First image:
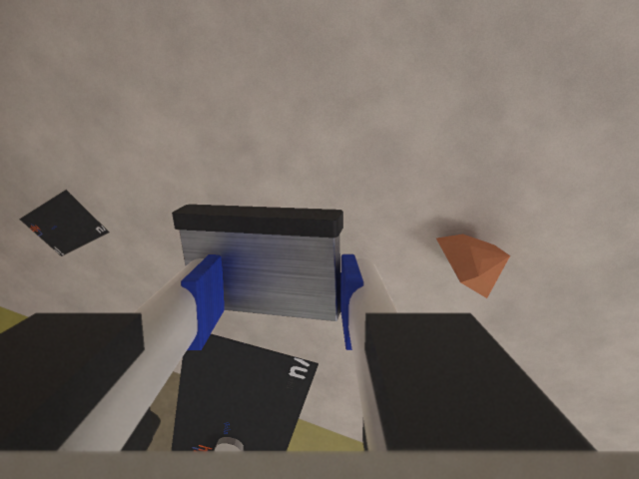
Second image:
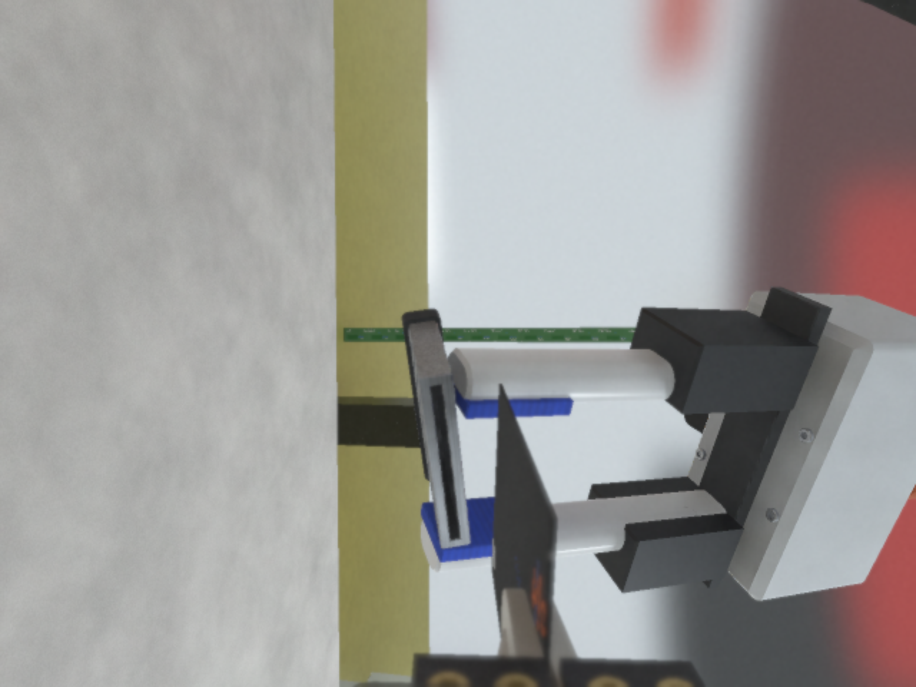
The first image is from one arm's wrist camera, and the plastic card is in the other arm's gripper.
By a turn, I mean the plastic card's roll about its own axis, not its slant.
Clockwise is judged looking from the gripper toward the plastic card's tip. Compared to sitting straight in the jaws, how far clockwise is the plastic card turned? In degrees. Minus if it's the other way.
0
